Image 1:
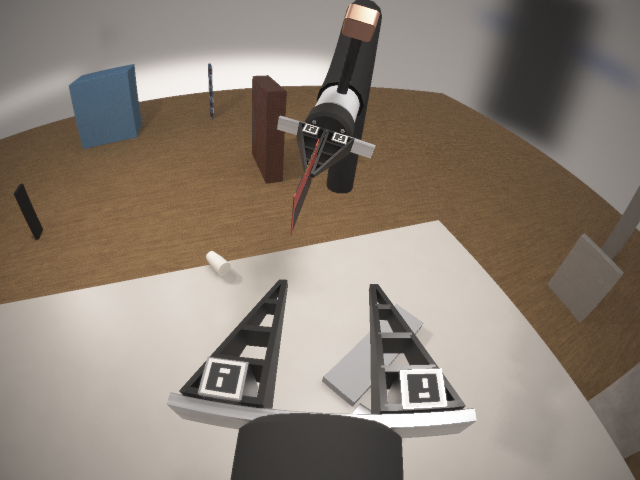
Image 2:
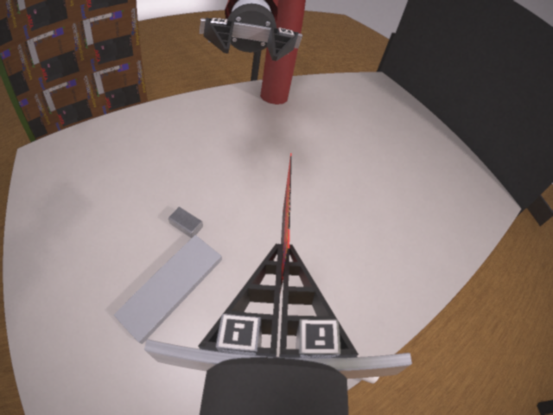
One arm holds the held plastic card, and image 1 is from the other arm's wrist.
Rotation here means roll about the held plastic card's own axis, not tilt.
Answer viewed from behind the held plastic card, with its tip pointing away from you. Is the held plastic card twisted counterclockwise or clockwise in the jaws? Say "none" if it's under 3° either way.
clockwise
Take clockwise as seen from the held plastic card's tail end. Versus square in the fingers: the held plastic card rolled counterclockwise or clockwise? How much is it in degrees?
clockwise, 4.3°
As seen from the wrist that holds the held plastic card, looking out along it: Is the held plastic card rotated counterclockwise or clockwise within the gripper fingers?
clockwise
